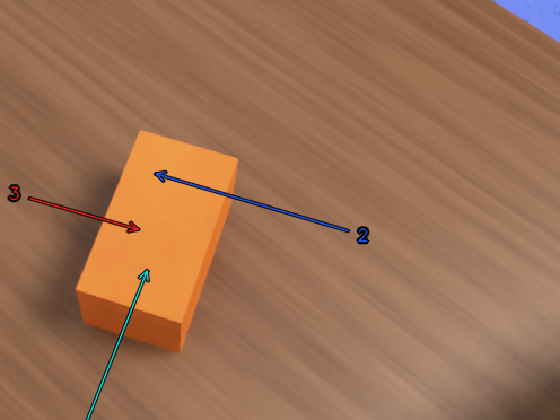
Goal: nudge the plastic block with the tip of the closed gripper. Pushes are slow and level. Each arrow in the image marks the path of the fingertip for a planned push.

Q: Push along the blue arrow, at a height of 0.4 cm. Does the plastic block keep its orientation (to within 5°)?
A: No
